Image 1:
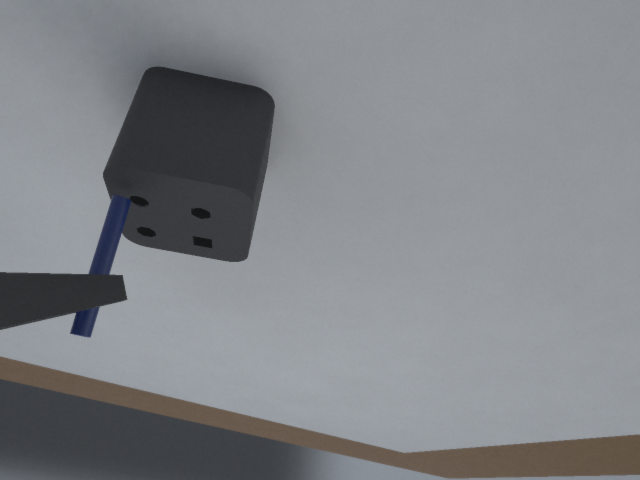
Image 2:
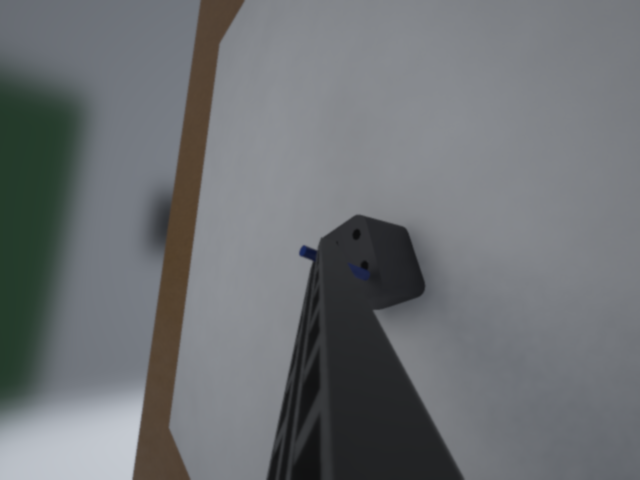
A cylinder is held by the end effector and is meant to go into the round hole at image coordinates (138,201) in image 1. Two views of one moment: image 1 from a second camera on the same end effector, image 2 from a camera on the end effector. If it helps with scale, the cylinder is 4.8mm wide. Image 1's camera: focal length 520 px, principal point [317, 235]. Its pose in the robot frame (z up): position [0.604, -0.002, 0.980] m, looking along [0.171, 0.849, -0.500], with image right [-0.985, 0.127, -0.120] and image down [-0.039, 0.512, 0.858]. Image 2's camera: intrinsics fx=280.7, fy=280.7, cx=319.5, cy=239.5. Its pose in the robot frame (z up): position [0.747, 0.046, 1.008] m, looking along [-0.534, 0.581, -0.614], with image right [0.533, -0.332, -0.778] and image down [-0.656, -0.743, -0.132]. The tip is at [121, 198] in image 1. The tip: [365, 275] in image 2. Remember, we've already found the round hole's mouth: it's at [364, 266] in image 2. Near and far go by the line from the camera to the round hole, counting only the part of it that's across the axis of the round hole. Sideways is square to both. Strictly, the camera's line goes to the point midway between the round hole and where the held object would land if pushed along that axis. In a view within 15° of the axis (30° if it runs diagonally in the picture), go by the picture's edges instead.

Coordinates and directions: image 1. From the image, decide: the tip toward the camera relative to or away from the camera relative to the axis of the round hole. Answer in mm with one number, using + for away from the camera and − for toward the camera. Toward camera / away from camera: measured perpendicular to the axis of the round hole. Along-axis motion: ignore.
-5

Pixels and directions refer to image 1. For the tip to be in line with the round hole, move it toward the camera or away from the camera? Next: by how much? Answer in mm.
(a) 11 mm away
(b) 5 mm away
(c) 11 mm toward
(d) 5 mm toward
b

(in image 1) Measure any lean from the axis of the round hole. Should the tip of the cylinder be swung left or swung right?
It should be swung right.

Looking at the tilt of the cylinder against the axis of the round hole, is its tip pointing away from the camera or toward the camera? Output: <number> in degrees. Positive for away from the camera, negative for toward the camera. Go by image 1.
-13

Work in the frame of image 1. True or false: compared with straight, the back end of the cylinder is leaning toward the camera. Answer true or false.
false
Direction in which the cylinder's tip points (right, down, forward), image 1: [0.17, -0.94, 0.29]
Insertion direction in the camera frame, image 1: [0.12, -0.86, 0.50]
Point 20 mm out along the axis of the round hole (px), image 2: [333, 262]
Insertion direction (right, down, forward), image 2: [0.78, 0.13, 0.61]
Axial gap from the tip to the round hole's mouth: 3 mm
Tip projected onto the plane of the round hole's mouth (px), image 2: [370, 275]
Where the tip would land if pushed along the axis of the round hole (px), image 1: [125, 188]

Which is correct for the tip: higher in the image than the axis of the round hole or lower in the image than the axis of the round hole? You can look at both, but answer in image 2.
Lower
